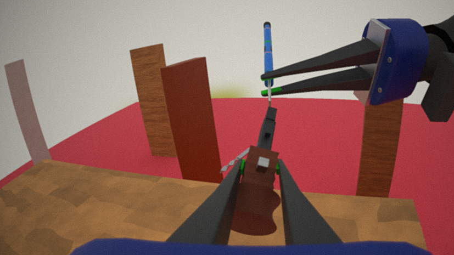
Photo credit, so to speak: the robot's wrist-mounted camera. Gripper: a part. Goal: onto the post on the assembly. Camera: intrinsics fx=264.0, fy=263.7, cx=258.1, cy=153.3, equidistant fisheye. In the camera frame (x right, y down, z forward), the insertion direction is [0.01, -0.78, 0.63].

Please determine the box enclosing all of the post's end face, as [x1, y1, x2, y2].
[269, 100, 270, 112]

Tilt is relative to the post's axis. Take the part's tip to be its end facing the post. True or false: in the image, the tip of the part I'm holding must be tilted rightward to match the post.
False

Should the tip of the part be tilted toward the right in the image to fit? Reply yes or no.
no

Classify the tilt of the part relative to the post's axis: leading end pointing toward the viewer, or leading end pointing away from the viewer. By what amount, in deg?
Toward, 0.5°

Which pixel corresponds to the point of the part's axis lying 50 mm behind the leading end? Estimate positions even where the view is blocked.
x=257, y=176

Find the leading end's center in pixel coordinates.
x=270, y=115

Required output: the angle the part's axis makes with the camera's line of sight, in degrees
44.0°

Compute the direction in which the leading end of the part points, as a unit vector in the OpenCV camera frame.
[0.17, -0.78, 0.61]

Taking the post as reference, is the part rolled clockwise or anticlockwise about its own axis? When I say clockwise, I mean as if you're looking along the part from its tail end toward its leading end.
Clockwise

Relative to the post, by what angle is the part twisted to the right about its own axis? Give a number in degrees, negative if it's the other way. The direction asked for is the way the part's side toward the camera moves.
13.9

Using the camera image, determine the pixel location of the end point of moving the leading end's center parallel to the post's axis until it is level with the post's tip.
x=269, y=104

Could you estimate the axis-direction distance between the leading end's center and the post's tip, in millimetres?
11 mm

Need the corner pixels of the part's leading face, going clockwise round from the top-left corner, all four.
x=268, y=105, x=277, y=108, x=271, y=124, x=263, y=122

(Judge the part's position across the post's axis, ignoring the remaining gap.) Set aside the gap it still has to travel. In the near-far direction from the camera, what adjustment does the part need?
Move it farther from the camera.

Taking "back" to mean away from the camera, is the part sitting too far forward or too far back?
too far forward

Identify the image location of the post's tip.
x=269, y=106

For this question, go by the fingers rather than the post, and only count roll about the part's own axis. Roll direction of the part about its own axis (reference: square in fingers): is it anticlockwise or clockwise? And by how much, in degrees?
Clockwise, 13.8°

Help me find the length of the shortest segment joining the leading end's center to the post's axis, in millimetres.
2 mm
